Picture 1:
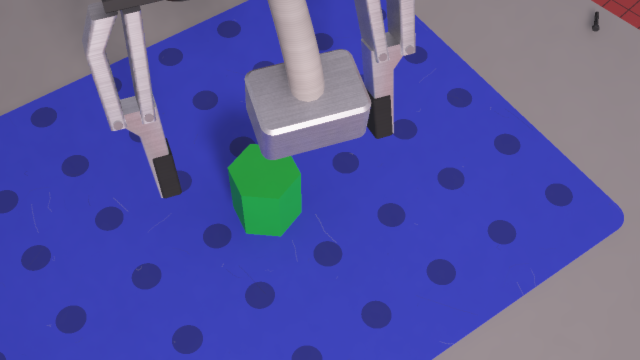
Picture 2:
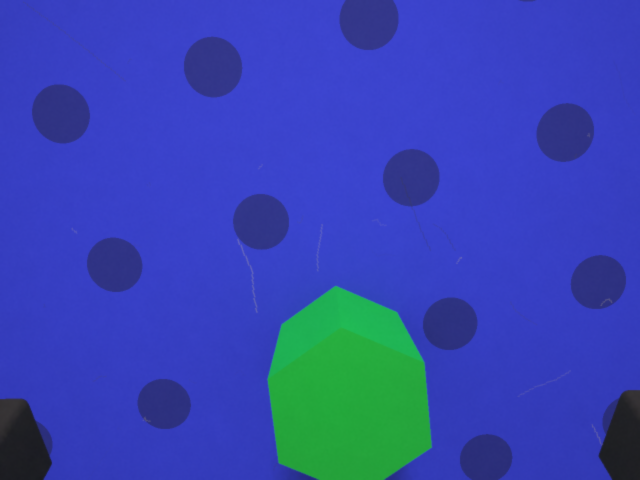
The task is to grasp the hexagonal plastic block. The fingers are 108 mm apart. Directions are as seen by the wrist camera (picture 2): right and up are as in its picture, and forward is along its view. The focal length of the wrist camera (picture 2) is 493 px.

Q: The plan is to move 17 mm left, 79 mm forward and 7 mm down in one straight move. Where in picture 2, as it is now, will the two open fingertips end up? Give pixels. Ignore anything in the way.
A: [122, 364] and [429, 360]

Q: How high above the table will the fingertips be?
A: -17 mm

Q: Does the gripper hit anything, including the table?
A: Yes.
